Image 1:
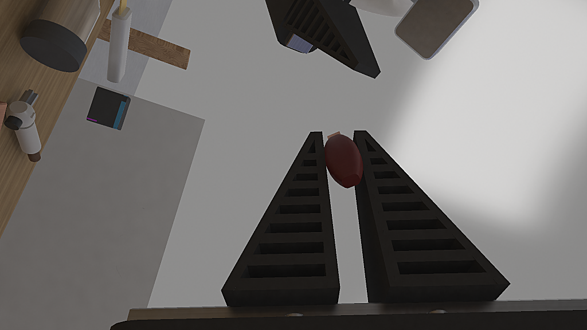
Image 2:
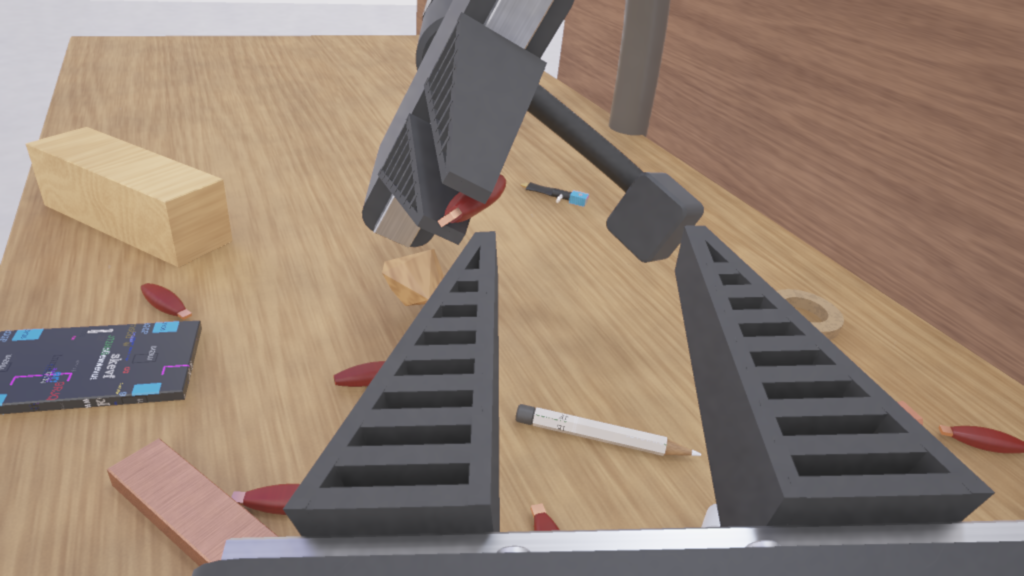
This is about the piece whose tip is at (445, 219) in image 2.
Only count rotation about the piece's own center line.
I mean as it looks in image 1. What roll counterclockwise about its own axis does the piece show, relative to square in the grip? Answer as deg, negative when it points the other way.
22
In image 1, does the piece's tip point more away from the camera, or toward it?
Away
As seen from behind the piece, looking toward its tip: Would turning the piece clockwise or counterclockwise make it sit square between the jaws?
Clockwise
